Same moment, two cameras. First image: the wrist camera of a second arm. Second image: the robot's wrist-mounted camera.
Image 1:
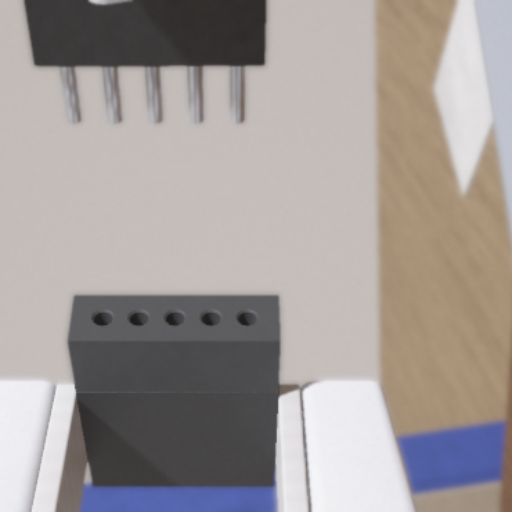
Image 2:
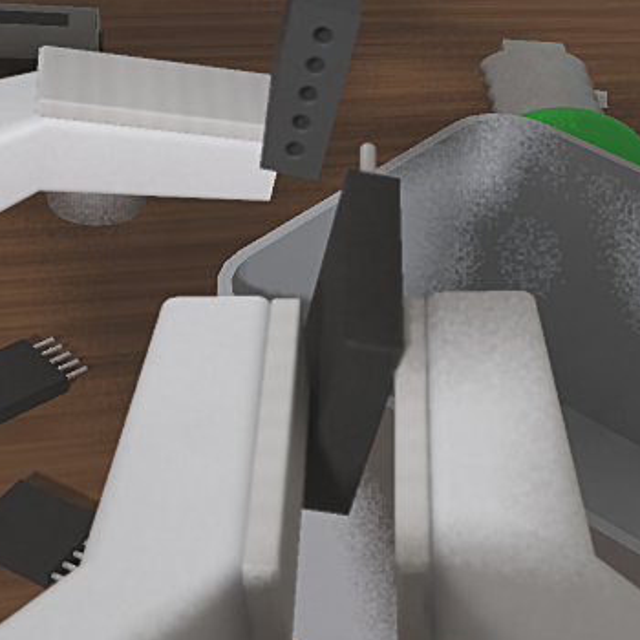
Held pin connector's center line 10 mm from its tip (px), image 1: (148, 12)
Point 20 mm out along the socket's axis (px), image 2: (298, 213)
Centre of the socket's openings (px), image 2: (308, 95)
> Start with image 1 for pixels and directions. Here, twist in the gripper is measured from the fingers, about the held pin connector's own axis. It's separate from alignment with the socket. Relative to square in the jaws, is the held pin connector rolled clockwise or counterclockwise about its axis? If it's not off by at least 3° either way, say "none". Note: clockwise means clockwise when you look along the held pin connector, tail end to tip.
Clockwise
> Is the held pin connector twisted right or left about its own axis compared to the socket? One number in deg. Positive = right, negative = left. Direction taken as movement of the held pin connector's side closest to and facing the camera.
0
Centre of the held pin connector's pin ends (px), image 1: (155, 119)
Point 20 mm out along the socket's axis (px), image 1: (164, 148)
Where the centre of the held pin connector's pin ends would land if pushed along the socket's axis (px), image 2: (354, 96)
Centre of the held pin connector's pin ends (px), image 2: (350, 211)
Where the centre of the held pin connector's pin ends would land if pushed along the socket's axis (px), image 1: (166, 284)
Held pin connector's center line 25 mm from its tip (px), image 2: (346, 406)
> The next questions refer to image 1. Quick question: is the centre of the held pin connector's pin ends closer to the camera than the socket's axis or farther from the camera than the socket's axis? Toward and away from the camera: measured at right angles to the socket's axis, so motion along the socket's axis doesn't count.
Farther
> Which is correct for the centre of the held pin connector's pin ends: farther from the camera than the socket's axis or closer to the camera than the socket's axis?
Farther
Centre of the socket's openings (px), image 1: (175, 317)
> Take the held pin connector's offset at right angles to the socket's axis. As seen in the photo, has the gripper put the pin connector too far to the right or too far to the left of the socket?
It has put it too far to the left.
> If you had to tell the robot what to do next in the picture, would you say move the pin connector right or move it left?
I'd say move it right.
